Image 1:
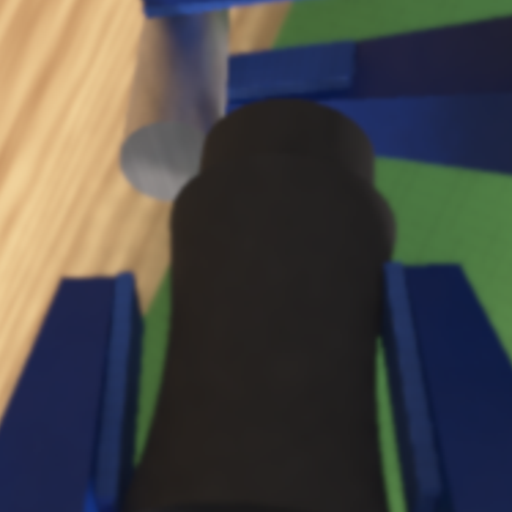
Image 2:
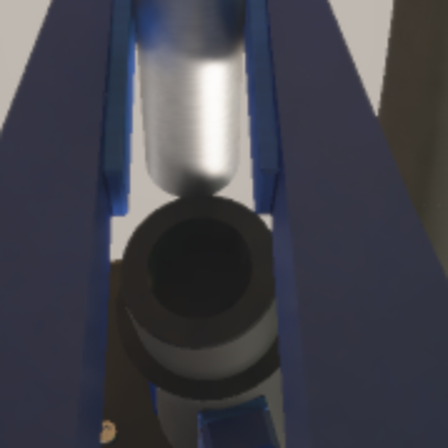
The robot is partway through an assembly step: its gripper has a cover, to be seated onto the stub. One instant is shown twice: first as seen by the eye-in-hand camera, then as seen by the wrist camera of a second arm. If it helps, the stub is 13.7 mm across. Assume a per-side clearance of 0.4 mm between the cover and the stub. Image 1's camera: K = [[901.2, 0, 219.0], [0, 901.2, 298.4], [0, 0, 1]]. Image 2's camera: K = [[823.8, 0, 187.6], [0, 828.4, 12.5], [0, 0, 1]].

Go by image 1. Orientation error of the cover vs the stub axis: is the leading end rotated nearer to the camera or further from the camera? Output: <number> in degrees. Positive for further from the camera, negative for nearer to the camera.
-7
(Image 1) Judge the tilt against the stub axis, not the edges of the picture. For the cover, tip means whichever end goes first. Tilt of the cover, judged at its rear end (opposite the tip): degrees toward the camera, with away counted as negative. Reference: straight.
-7°
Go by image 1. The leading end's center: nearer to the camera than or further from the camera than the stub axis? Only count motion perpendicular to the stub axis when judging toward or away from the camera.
nearer
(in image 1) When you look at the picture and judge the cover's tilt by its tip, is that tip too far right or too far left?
The tip is too far right.
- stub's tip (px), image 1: (170, 163)
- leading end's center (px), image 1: (287, 161)
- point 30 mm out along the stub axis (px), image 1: (150, 338)
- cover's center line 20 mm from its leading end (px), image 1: (276, 288)
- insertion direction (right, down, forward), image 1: [0.04, -0.75, 0.66]
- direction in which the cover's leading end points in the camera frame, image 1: [0.10, -0.82, 0.56]
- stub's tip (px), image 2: (192, 159)
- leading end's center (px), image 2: (199, 265)
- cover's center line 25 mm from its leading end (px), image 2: (216, 336)
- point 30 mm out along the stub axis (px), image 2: (194, 268)
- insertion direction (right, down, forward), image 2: [-0.01, -0.74, -0.67]
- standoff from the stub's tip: 3 mm
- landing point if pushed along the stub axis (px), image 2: (199, 254)
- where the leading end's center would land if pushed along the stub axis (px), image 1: (287, 146)
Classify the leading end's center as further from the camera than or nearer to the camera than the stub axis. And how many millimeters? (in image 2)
16 mm nearer
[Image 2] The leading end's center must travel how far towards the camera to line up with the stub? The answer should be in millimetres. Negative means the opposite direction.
-16
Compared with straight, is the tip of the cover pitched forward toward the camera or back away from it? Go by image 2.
The tip is pitched forward toward the camera.
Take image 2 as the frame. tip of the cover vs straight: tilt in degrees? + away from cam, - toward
-6°
